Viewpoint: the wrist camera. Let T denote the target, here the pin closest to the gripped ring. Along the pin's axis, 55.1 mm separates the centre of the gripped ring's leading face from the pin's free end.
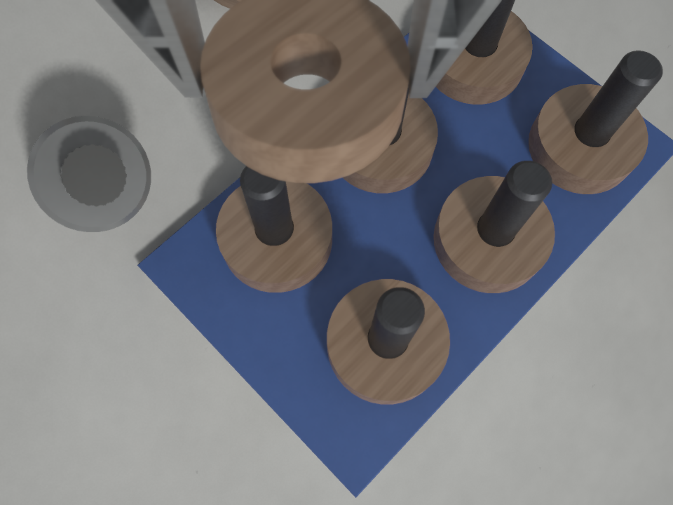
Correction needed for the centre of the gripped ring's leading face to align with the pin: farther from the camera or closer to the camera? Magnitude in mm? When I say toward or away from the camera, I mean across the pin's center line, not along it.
farther, 9.2 mm
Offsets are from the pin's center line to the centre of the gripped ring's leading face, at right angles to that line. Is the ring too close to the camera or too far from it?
Too close
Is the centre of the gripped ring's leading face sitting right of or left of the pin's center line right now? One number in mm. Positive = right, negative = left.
15.9
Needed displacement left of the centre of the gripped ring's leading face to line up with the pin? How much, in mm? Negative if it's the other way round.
15.9
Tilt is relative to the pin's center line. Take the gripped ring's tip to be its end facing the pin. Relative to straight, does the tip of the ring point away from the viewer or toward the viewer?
toward
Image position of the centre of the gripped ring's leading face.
(307, 100)
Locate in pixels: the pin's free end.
(262, 177)
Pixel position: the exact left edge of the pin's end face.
(244, 180)
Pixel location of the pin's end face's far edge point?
(259, 161)
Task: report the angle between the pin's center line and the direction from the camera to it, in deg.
27 degrees
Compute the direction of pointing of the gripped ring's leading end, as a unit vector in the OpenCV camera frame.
[-0.02, 0.40, 0.92]
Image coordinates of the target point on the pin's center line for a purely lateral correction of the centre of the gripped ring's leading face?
(237, 77)
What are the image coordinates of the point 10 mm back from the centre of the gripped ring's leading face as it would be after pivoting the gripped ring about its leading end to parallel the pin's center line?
(305, 75)
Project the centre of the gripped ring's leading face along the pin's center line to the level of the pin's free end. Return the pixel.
(313, 195)
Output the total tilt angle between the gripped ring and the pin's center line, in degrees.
5 degrees
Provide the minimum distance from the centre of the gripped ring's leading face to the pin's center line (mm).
18.4 mm
